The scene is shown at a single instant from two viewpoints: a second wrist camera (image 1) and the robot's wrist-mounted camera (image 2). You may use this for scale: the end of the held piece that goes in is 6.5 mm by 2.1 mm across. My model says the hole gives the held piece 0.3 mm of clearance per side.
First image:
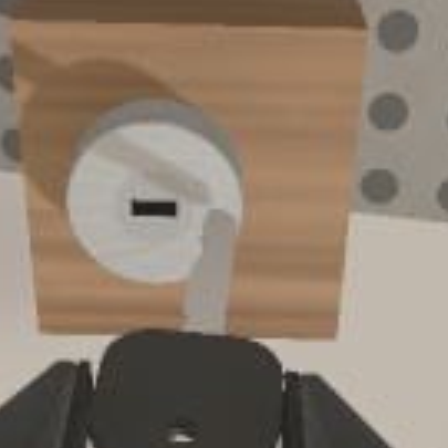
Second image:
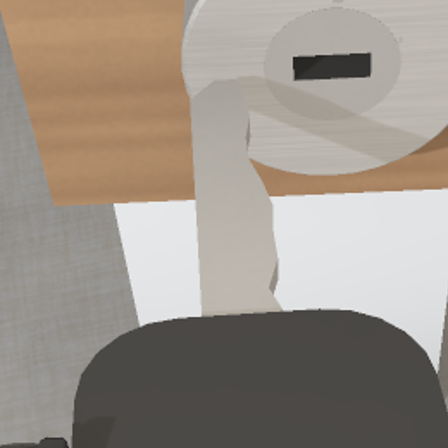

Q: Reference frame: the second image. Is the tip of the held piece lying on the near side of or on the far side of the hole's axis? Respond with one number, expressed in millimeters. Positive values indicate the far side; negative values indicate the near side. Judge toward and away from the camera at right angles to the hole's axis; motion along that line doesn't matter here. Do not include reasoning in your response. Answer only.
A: +0.4
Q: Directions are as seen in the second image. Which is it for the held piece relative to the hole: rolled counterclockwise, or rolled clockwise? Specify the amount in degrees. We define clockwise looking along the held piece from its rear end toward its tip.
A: 2° clockwise
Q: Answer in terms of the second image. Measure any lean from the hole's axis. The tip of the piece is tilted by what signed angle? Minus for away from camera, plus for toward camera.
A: -6°
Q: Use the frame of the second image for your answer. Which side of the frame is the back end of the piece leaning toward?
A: Right
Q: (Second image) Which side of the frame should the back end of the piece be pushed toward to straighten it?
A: Left
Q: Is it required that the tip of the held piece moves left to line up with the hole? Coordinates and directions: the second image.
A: No
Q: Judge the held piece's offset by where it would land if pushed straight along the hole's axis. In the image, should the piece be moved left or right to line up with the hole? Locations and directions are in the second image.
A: Right
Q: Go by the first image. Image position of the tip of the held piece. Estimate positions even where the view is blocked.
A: (217, 214)
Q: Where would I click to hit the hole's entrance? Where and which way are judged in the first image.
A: (154, 208)
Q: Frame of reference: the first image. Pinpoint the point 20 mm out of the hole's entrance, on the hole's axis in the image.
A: (146, 271)
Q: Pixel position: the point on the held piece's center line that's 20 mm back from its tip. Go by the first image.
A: (204, 292)
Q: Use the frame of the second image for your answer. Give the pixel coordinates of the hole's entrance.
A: (332, 66)
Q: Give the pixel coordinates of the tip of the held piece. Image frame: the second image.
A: (225, 90)
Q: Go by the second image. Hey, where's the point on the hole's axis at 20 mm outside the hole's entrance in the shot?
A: (345, 222)
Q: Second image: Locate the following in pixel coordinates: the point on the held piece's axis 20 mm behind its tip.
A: (239, 229)
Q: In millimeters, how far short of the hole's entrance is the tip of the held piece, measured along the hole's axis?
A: 2.3 mm
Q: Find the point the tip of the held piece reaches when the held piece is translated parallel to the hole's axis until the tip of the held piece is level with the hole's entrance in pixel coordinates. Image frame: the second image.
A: (225, 74)
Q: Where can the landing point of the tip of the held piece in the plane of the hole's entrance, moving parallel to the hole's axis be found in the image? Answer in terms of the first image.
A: (217, 207)
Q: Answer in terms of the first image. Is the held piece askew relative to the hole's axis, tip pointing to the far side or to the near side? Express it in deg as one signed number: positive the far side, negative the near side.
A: -6
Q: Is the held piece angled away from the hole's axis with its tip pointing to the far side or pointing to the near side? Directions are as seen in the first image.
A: Near side
